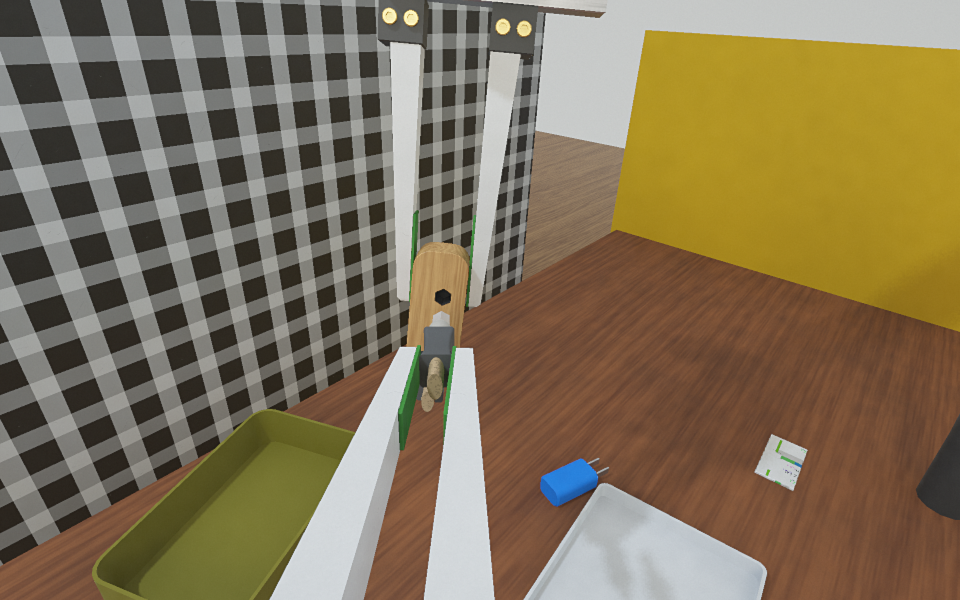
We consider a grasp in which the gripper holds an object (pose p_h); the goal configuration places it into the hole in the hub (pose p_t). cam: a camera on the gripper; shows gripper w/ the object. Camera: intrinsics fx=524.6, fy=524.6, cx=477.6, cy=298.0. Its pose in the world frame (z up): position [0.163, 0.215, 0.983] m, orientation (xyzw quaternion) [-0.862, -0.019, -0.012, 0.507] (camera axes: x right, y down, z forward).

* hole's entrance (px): (442, 297)
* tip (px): (441, 319)
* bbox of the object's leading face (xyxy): [433, 311, 449, 327]
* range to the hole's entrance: 22.8 cm
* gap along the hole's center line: 24 mm
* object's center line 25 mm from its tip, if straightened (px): (435, 347)

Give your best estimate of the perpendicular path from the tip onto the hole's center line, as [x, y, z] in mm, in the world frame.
[-1.3, 0.0, 0.0]

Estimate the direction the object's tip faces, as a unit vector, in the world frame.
[-0.04, 0.99, -0.14]

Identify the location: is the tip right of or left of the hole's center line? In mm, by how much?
1 mm right

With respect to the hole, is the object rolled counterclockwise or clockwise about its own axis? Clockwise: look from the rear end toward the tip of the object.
counterclockwise

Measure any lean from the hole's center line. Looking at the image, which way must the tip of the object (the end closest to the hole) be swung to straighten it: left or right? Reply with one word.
right

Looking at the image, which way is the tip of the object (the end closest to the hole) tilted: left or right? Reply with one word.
left
